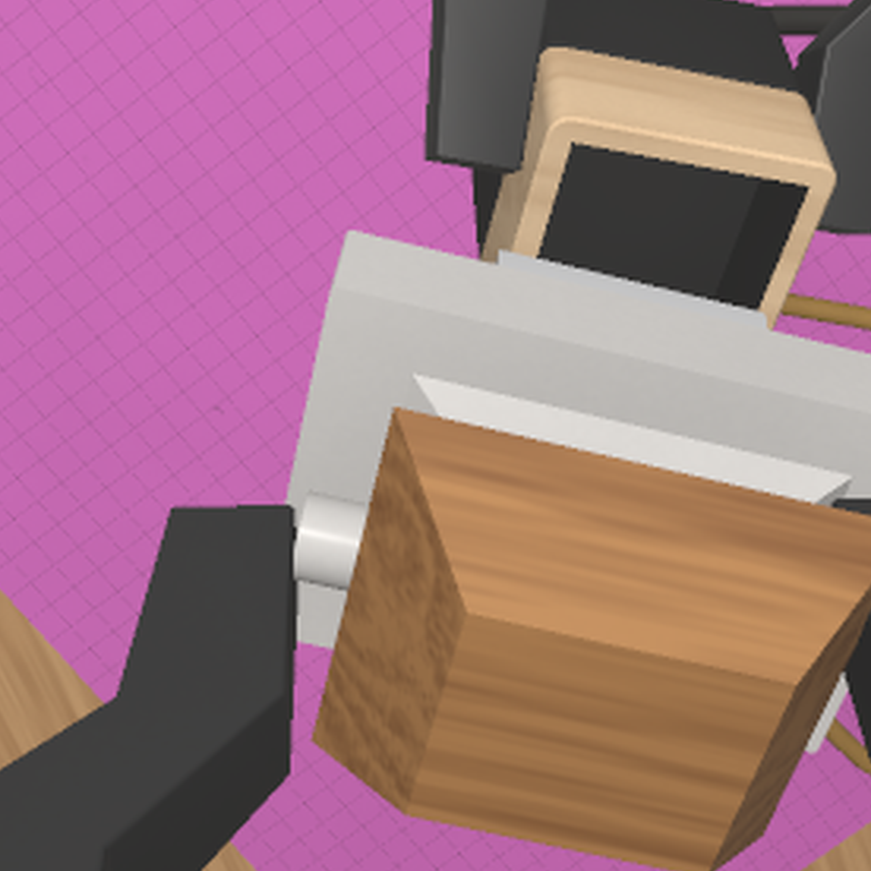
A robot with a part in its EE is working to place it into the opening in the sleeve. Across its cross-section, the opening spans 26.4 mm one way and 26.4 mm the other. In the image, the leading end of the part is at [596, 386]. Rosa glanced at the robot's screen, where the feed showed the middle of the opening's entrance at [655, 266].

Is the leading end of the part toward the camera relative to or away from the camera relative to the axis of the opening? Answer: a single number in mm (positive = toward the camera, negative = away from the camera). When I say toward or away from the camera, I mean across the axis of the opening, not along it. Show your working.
Tip at [596, 386], opening at [655, 266]
Gap along the axis ≈ 26.5 mm
Pushed straight in, it lands at [571, 233]
Its miss has a component of 49.3 px toward the camera
Scale that way ≈ 7.57 px/mm
Offset = 49.3 / 7.57 = 6.5 mm
=> 6.5
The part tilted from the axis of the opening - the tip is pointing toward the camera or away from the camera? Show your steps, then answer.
Tip at [596, 386]
30 mm back along its center line: [594, 585]
If it were straight, that would be at [633, 614]
The difference has a component of 32.2 px toward the camera
At about 8.49 px/mm, that's 32.2 / 8.49 = 3.8 mm
Its tail end leans asin(3.8 / 30) = 7° that way, so its tip points away from the camera
=> Away
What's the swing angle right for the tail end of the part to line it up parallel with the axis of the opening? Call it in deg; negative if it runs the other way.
5
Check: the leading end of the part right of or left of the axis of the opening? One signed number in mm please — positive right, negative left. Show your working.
Tip at [596, 386], opening at [655, 266]
Gap along the axis ≈ 26.5 mm
Pushed straight in, it lands at [571, 233]
Its miss has a component of 76.2 px left
Scale that way ≈ 9.21 px/mm
Offset = 76.2 / 9.21 = 8.3 mm
=> -8.3
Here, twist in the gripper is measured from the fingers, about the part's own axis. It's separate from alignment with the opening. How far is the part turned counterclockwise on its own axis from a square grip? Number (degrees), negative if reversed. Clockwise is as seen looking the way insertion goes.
-12
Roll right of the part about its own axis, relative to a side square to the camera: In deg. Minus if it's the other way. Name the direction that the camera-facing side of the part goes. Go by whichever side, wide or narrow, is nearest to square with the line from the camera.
15
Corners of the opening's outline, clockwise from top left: [572, 142], [810, 186], [730, 376], [510, 341]
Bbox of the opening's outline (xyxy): [510, 142, 810, 376]
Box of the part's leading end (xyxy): [448, 250, 755, 509]
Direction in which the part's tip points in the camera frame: [0.05, -0.56, 0.83]
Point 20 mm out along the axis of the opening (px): [681, 379]
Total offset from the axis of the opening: 10.5 mm
